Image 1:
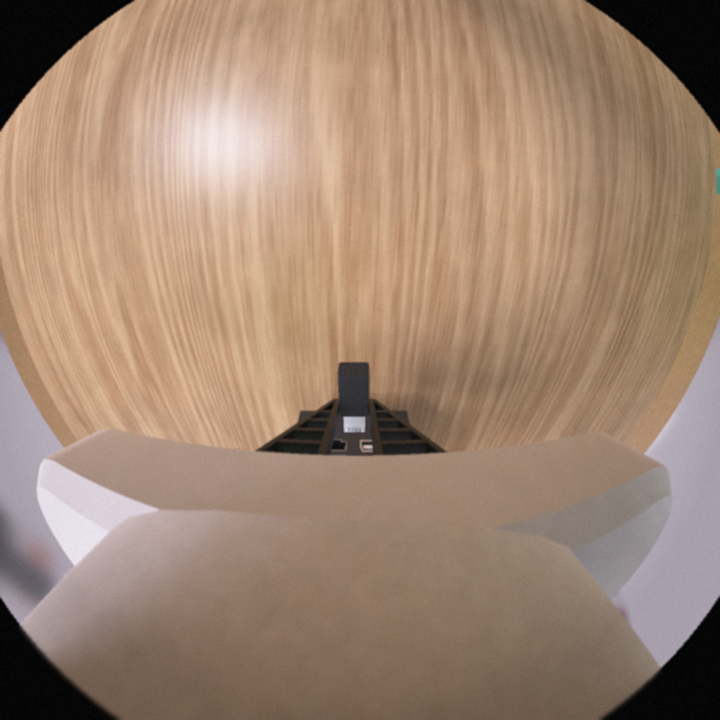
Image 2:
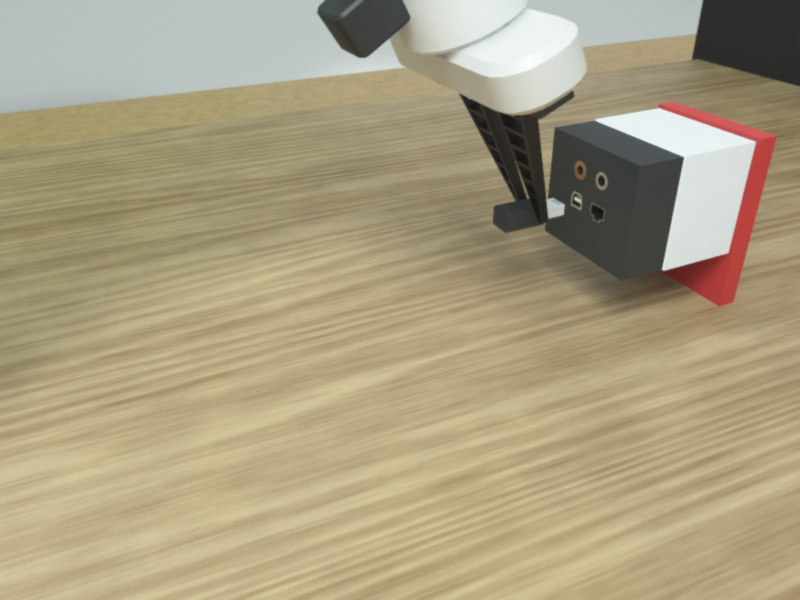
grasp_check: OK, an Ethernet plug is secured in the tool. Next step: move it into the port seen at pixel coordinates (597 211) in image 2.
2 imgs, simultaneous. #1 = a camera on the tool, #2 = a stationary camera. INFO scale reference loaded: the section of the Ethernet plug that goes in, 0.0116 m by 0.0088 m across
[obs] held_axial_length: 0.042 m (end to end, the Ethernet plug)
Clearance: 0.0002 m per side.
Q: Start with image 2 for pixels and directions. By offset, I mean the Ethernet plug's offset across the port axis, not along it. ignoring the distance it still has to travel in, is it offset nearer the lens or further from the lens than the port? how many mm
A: further from the lens, 9 mm

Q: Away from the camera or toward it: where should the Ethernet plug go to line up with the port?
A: Toward it

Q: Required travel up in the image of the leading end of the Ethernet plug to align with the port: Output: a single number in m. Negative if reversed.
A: -0.008
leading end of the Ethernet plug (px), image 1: (354, 428)
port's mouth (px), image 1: (336, 445)
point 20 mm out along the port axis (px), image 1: (334, 424)
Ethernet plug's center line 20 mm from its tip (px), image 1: (354, 402)
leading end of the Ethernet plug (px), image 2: (558, 206)
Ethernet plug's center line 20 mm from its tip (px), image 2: (531, 212)
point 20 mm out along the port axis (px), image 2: (570, 218)
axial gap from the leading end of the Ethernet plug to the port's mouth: 0.020 m
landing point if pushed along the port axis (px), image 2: (585, 200)
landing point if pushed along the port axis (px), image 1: (355, 449)

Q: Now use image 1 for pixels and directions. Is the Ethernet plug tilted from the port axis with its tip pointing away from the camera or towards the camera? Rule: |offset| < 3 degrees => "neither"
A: neither
